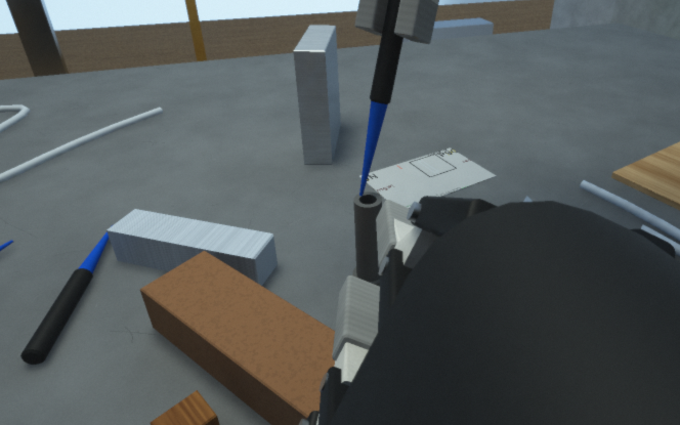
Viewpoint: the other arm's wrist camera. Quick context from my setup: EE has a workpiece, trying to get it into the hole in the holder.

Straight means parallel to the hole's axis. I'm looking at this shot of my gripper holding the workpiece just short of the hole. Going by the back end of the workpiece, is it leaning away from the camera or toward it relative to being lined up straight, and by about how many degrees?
Away from the camera, 18°
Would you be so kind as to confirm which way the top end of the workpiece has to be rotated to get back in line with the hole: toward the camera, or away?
Toward
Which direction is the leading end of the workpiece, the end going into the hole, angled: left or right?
left
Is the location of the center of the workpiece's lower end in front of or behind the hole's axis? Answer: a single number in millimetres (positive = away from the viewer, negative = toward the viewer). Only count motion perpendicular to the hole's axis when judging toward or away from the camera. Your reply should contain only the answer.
1
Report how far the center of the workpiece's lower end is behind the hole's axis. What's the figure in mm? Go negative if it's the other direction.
1
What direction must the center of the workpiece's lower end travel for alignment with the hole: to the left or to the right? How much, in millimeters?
Right, 3 mm
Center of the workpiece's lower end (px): x=361, y=195
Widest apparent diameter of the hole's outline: 18 px
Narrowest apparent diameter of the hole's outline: 10 px
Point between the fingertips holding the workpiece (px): x=393, y=35
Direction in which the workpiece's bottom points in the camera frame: [-0.20, 0.96, 0.18]
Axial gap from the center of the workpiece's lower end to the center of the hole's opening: 2 mm
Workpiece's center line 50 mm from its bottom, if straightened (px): x=357, y=89
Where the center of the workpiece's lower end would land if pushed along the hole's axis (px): x=361, y=198
